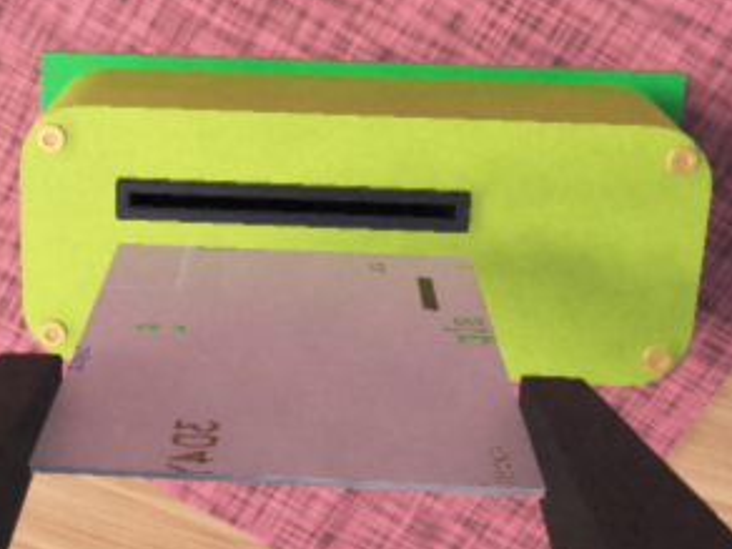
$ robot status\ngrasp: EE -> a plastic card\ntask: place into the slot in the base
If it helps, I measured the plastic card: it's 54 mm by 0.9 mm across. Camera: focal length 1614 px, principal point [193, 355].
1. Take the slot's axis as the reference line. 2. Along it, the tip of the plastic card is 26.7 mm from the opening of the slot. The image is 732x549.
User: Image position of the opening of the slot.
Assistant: [291, 207]
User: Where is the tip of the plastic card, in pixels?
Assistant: [292, 252]
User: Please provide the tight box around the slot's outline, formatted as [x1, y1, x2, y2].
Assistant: [130, 194, 455, 219]
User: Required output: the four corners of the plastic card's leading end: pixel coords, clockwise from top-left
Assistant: [127, 242], [460, 255], [459, 261], [127, 248]
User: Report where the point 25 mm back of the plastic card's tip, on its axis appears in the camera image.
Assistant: [290, 301]
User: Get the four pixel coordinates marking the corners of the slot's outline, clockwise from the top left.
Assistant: [130, 194], [455, 207], [454, 219], [130, 207]
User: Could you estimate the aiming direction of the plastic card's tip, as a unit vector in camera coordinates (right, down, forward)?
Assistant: [0.07, -0.34, 0.94]
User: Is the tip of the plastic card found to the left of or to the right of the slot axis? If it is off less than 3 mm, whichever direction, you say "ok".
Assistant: ok
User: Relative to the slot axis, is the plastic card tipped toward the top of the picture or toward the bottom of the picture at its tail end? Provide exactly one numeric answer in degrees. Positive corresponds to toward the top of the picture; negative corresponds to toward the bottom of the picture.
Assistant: 0
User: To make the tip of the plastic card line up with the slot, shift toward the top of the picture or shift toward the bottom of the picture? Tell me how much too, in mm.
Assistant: up, 0.2 mm
